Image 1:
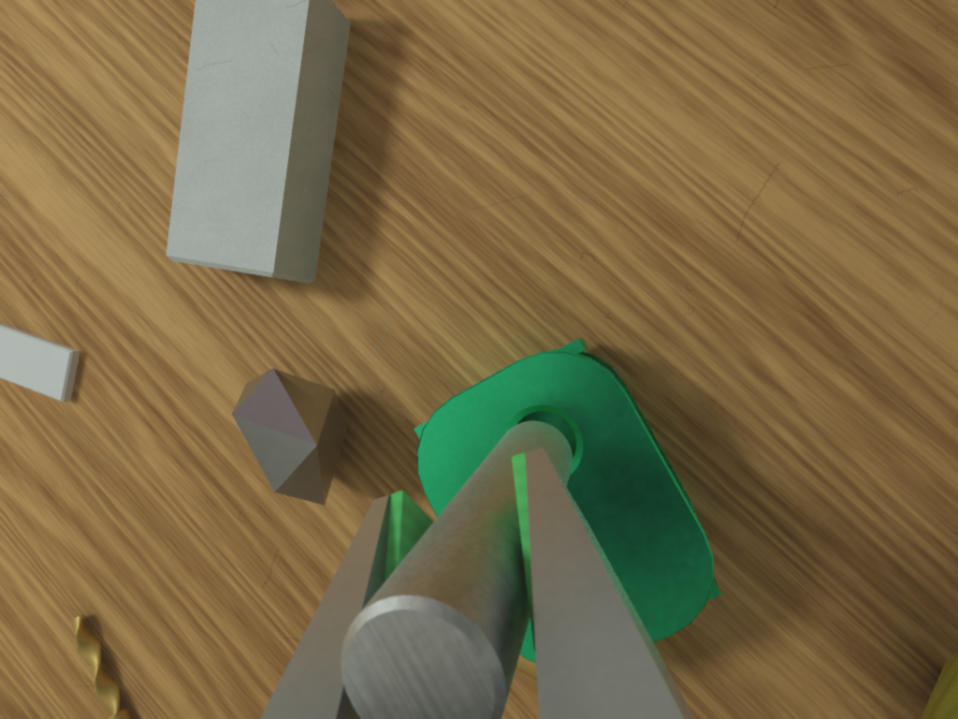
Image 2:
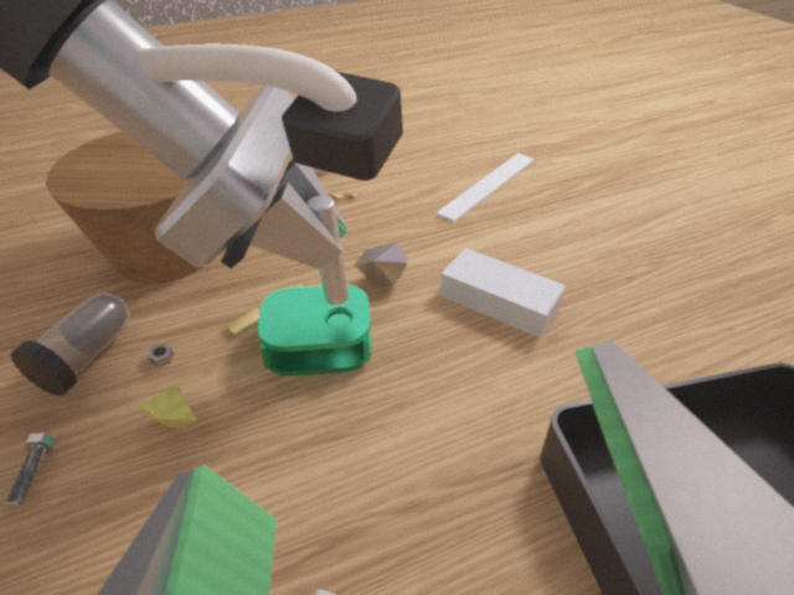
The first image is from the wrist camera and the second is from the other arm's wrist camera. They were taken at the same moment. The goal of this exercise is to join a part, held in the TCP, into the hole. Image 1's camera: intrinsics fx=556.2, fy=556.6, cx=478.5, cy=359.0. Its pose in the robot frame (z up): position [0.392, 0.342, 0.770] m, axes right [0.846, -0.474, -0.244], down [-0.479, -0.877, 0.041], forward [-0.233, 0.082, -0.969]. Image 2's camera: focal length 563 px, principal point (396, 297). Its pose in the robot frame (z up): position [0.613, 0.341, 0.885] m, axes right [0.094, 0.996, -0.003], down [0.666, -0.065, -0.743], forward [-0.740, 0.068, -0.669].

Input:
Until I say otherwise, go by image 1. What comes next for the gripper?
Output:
Swing the part's back end 4 degrees up in the image, pivoting on its leading end. Shift the part 0.8 mm left and 0.8 mm down in the image. Then guide it straight in.
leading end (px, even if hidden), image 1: (535, 456)
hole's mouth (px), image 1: (542, 444)
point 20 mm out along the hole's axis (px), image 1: (528, 465)
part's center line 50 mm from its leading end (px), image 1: (465, 591)
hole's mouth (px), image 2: (338, 316)
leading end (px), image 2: (337, 298)
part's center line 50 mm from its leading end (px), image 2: (324, 226)
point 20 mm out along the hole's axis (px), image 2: (336, 292)
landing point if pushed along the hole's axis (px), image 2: (339, 318)
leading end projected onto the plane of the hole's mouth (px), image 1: (546, 441)
